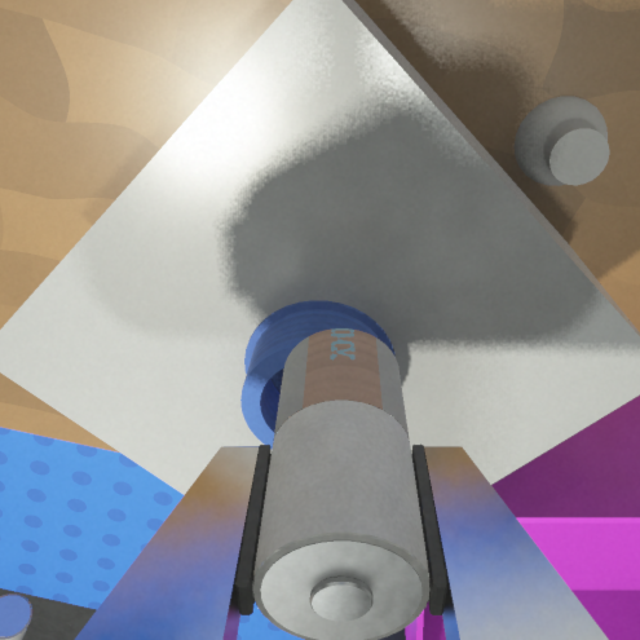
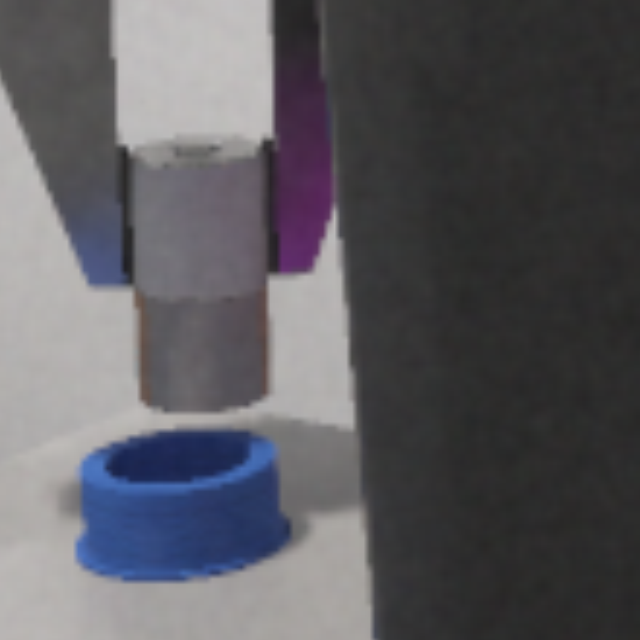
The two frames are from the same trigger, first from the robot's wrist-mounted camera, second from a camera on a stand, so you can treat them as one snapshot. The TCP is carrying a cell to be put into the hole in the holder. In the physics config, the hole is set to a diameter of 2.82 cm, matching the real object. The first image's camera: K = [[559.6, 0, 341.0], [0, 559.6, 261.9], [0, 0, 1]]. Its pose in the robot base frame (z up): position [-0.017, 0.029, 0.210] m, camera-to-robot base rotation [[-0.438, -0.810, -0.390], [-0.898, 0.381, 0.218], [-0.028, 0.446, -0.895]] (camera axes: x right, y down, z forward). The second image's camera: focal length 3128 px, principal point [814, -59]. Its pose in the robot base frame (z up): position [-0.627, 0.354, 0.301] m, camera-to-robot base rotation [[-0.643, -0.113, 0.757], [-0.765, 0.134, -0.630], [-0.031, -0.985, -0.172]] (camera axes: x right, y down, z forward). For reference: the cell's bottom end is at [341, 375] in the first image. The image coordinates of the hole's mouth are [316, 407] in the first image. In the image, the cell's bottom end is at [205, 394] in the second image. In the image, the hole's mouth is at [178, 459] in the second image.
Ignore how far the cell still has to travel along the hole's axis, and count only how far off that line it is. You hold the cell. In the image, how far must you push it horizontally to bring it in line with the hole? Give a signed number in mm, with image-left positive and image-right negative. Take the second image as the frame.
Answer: +6.0 mm
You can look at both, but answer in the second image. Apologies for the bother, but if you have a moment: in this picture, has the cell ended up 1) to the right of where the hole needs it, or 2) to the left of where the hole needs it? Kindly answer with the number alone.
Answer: 1
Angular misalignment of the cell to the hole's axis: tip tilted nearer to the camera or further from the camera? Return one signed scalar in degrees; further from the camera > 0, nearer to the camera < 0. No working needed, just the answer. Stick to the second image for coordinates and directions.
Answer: 0
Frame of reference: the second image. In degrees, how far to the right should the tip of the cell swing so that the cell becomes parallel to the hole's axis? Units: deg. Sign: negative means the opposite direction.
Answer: 2
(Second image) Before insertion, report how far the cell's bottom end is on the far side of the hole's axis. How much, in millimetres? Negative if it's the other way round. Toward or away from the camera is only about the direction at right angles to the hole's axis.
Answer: 15.9
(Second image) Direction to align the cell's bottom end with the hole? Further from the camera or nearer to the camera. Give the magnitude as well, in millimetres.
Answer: 15.9 mm nearer
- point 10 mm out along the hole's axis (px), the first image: [313, 436]
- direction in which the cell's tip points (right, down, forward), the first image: [0.00, -0.45, 0.89]
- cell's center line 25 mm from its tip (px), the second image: [200, 273]
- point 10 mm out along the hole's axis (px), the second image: [175, 409]
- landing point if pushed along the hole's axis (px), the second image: [207, 430]
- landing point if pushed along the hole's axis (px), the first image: [342, 355]
